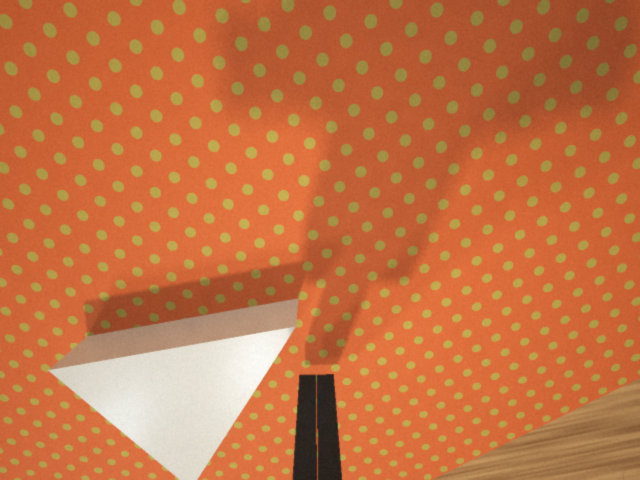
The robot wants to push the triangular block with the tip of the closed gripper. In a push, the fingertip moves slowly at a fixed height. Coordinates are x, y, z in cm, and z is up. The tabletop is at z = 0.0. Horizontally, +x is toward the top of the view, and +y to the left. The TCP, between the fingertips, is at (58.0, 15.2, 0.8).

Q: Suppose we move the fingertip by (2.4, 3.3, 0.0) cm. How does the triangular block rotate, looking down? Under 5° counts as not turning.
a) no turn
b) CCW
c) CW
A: b

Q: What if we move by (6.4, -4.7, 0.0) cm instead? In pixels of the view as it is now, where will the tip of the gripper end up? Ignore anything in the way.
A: (466, 215)

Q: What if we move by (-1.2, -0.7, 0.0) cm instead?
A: (333, 407)

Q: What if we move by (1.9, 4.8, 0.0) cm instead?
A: (181, 340)

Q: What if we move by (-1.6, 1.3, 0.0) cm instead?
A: (282, 417)
